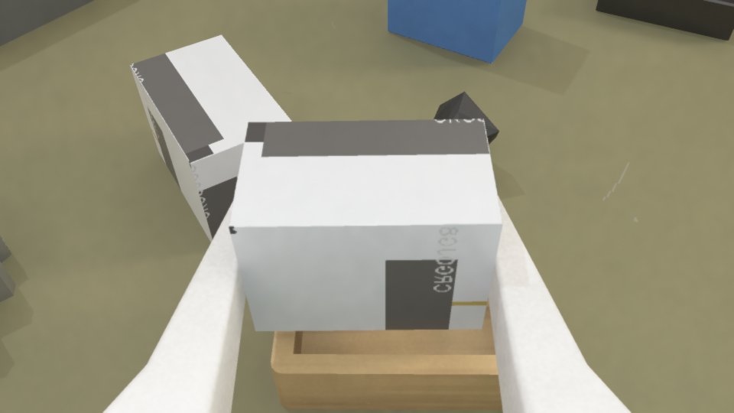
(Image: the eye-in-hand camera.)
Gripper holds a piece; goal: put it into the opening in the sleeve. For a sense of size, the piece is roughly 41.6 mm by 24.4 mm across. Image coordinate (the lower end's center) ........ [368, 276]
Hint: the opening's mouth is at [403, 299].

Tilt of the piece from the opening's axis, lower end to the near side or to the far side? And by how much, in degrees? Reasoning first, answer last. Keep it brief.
Lower end at [368, 276]
20 mm back along its center line: [366, 208]
If it were straight, that would be at [366, 208]
The difference has a component of 0.0 px to the near side
At about 4.24 px/mm, that's 0.0 / 4.24 = 0.0 mm
Its tail end leans asin(0.0 / 20) = 0° that way
Answer: 0°
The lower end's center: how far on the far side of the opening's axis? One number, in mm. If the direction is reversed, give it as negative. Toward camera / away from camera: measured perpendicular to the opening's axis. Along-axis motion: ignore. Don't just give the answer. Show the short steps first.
Lower end at [368, 276], opening at [403, 299]
Gap along the axis ≈ 6.1 mm
Pushed straight in, it lands at [368, 294]
Its miss has a component of 4.2 px to the far side
Scale that way ≈ 4.1 px/mm
Offset = 4.2 / 4.1 = 1.0 mm
Answer: 1.0
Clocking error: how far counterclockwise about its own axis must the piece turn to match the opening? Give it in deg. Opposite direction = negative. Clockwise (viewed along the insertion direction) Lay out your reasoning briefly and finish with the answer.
Across its lower end, its midline runs from [262, 278] to [474, 275]
Matched to the opening, that would run from [262, 276] to [474, 277]
So it's rolled about 1° counterclockwise
Answer: -1
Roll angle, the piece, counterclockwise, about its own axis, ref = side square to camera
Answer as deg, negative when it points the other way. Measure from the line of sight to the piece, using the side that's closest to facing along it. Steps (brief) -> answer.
Across its lower end, its midline runs from [262, 278] to [474, 275]
Square to the camera, that would run from [262, 279] to [474, 274]
So it's rolled about 1° clockwise
Answer: -1
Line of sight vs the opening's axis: 35°
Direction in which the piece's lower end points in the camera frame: [0.02, 0.68, 0.74]
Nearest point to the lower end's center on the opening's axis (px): [403, 281]
